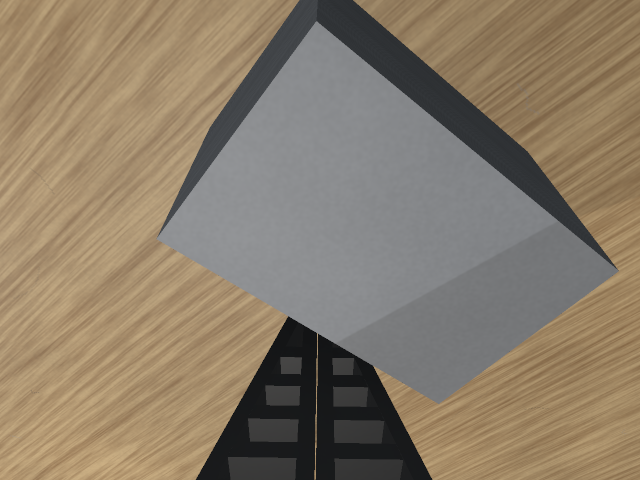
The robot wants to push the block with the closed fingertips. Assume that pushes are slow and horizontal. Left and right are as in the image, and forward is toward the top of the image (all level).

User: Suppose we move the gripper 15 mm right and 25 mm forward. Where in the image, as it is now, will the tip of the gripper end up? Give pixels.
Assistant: (396, 216)

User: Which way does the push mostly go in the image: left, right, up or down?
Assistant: up

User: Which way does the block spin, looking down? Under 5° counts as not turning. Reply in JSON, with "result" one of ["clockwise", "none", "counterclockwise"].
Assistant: {"result": "counterclockwise"}
